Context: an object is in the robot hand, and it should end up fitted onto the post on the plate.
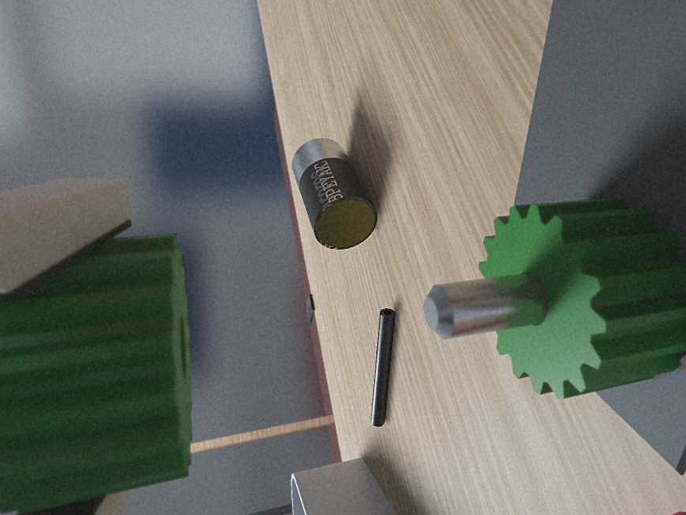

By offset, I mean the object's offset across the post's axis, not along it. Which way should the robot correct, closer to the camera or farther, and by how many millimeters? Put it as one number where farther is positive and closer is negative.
-3.1 mm
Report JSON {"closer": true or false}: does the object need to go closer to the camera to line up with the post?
{"closer": true}
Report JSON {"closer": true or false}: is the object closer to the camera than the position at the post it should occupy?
{"closer": false}
